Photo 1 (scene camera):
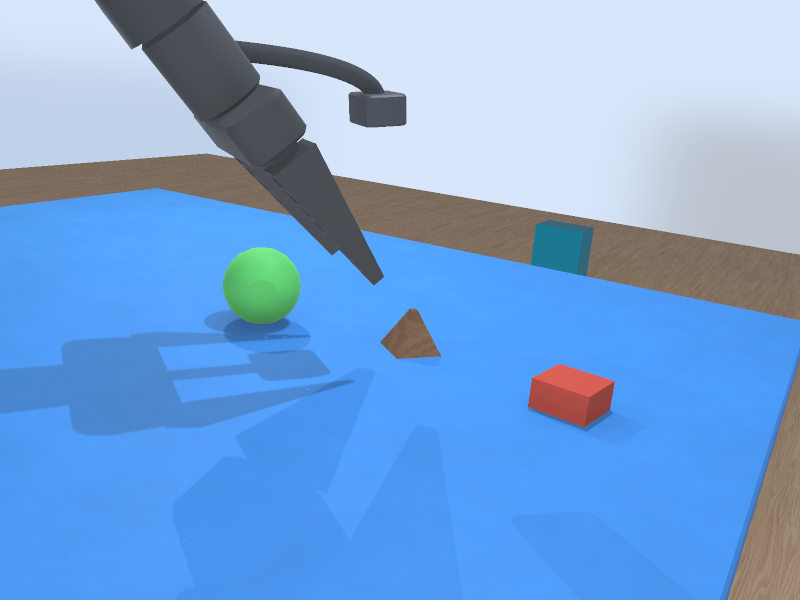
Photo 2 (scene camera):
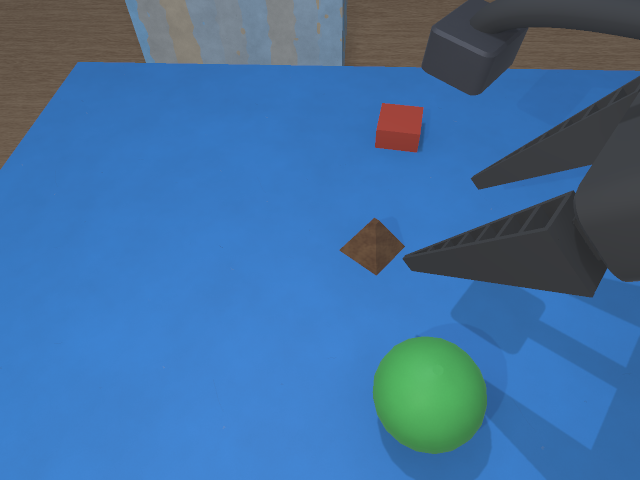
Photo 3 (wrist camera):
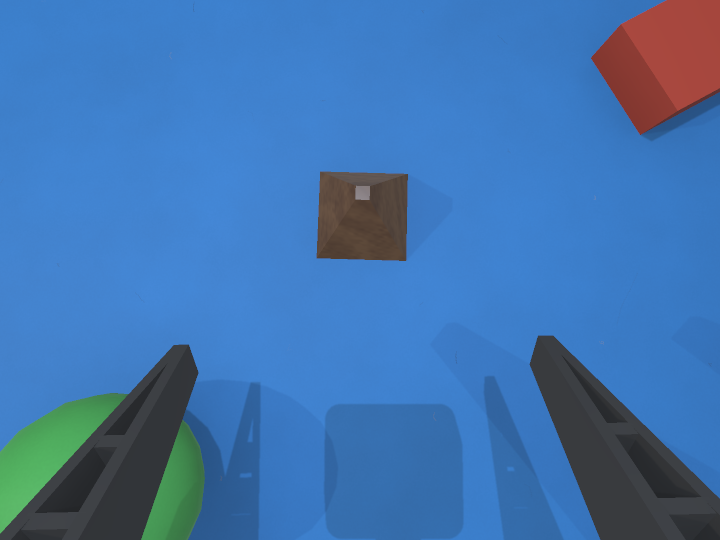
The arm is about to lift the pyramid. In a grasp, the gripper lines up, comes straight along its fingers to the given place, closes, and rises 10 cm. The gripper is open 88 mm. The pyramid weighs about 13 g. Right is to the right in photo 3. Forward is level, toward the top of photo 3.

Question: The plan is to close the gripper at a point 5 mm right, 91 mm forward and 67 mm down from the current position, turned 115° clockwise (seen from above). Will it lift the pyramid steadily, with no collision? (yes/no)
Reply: no
